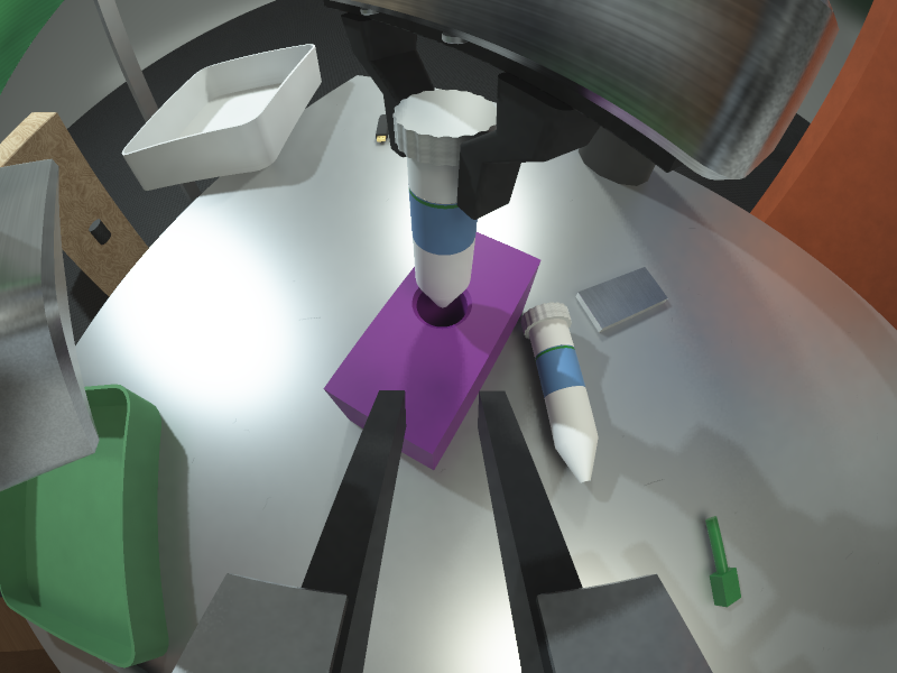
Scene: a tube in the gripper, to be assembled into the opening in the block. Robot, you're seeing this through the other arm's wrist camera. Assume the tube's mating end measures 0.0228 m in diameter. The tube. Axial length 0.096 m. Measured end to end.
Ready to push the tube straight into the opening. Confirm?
Yes. It's lined up and straight, so slide it straight in.
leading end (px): [442, 302]
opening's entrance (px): [442, 302]
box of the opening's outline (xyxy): [416, 281, 467, 324]
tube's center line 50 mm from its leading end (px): [444, 225]
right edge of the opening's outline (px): [467, 303]
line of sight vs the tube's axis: 33 degrees
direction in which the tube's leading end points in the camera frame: [-0.02, 0.48, 0.88]

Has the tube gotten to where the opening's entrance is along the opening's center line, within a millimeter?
yes
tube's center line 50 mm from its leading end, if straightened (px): [444, 225]
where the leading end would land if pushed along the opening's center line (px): [442, 302]
